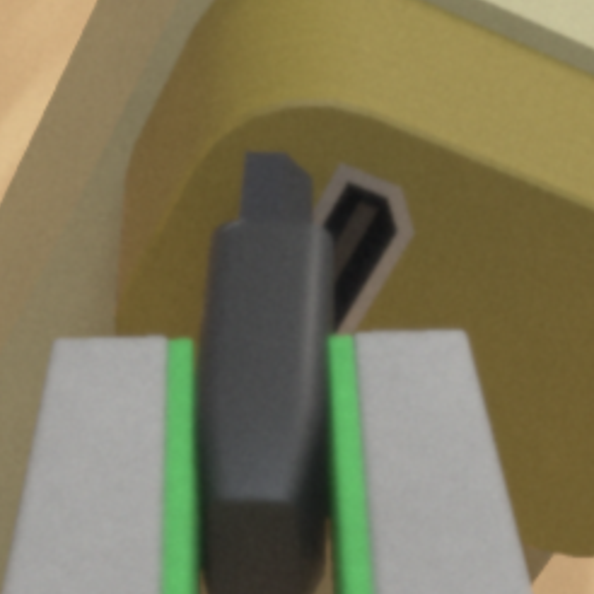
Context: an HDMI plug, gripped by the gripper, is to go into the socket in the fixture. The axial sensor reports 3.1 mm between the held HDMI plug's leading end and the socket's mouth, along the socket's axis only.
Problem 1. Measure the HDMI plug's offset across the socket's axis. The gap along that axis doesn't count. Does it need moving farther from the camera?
Yes.
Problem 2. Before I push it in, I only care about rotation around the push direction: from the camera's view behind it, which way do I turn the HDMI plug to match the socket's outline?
Clockwise
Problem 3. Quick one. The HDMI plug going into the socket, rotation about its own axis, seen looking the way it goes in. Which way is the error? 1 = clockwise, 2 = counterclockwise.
2
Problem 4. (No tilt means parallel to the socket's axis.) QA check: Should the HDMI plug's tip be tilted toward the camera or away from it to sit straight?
The tip should be tilted 5° away from the camera.
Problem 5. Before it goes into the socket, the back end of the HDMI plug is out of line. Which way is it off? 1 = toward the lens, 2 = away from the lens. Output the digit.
2
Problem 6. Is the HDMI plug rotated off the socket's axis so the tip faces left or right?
Right
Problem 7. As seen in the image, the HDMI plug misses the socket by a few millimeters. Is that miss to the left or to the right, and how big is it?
To the left, 3.7 mm
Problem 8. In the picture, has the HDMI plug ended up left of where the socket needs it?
Yes
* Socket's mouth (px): [334, 271]
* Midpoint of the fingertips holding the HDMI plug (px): [262, 429]
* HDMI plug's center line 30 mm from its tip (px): [256, 543]
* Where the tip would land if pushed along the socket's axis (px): [280, 205]
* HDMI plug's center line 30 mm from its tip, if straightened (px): [284, 511]
